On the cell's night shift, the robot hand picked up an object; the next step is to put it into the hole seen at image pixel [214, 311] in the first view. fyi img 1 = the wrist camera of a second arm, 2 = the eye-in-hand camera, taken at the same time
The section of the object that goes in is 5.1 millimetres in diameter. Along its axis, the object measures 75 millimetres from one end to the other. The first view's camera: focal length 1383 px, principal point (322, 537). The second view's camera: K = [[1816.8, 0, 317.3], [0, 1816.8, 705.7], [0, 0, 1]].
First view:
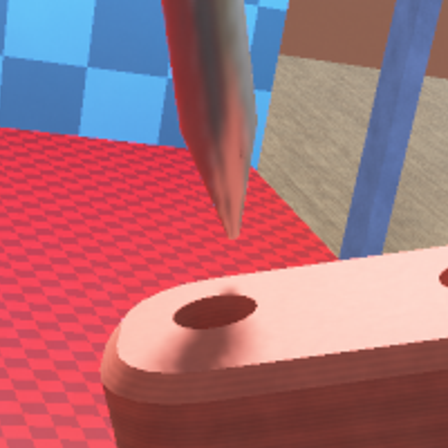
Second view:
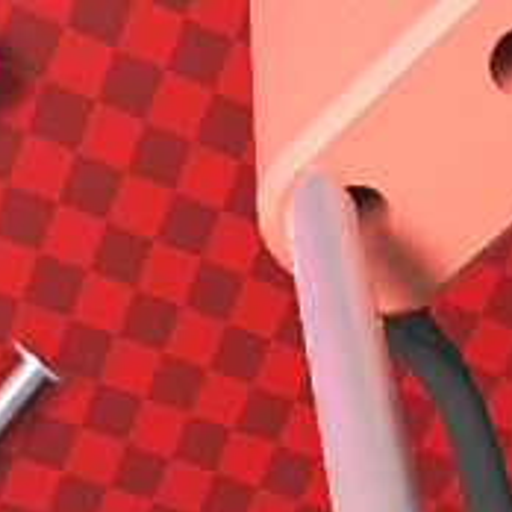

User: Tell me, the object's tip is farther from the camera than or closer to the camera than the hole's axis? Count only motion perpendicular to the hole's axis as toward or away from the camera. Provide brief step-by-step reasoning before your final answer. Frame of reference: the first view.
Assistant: The first view: tip at (233, 237), hole at (214, 311)
The second view: tip at (311, 166), hole at (356, 217)
Let g be the gap along the axis, d the offset away from the first view's camera, and s the offset to the right in the first view
s ≈ 2.1 mm
In the first view it looks 4.7 mm out along the axis: 0.93 g + 0.37 d = 4.7
In the second view it looks -4.1 mm out along the axis: 0.48 g - 0.64 d - 0.6 s = -4.1
Solving: g = 2.5 mm, d = 6.3 mm
So: farther

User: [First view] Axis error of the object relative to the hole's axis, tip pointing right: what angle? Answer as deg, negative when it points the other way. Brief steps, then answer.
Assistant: Tip at (233, 237)
10 mm back along its center line: (214, 89)
If it were straight, that would be at (207, 89)
The difference has a component of 6.4 px right
At about 15.51 px/mm, that's 6.4 / 15.51 = 0.4 mm
Its rear end leans asin(0.4 / 10) = 2° that way, so its tip points left
So: -2
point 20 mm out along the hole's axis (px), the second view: (372, 359)
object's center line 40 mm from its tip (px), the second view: (372, 481)
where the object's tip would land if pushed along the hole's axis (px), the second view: (310, 150)
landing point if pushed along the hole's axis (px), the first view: (239, 272)

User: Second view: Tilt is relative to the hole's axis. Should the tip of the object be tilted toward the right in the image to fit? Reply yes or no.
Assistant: yes

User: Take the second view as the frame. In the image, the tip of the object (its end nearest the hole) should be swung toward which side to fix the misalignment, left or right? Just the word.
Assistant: right
